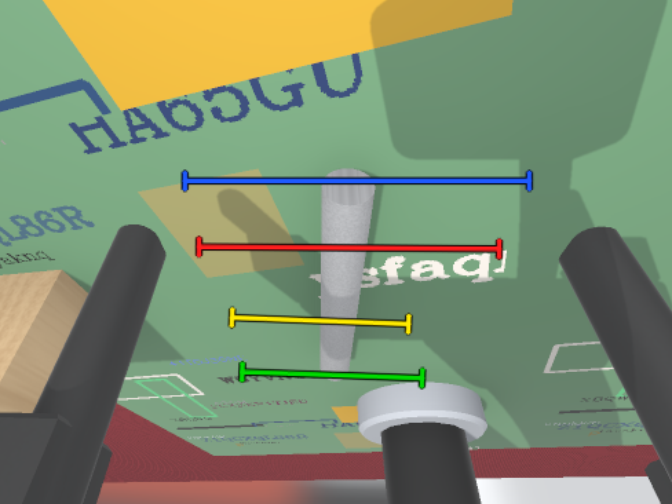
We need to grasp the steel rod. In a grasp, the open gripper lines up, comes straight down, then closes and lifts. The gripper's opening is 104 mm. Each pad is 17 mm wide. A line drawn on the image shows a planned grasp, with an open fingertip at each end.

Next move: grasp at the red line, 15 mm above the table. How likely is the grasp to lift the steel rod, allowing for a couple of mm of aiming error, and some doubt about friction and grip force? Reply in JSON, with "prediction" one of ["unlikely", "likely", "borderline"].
{"prediction": "unlikely"}
